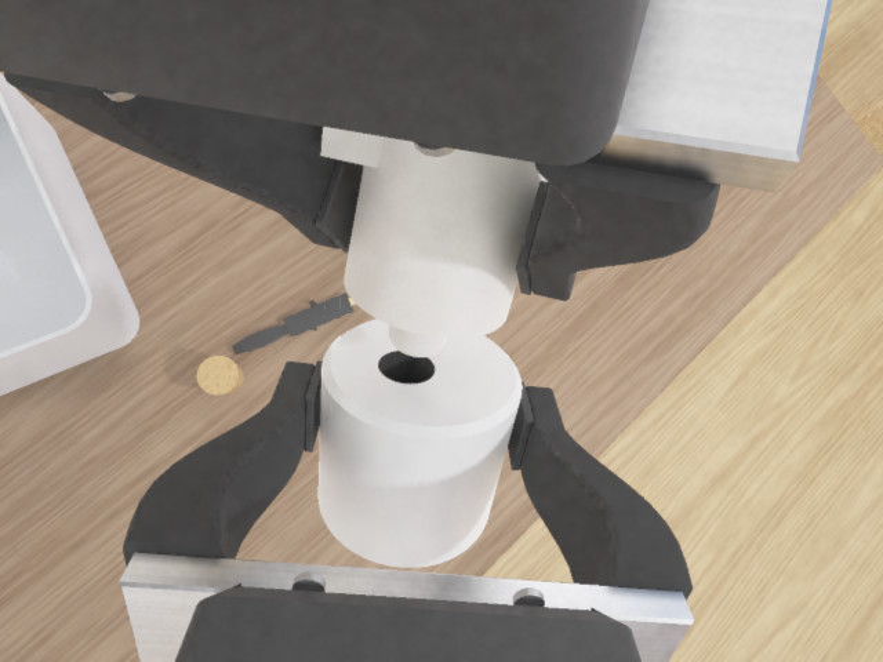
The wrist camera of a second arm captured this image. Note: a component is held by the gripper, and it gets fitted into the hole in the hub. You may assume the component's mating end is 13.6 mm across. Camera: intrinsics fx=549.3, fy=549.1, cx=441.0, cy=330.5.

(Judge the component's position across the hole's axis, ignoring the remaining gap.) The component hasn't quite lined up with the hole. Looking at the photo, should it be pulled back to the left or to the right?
It should be pulled back to the left.
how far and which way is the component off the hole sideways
1.3 mm right
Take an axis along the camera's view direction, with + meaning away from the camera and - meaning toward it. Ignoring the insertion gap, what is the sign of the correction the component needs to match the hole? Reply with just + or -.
+
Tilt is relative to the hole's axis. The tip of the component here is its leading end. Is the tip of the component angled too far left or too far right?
Too far left
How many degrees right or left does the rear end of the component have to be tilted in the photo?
4.9° left.
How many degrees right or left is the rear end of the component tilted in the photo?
4.9° right.
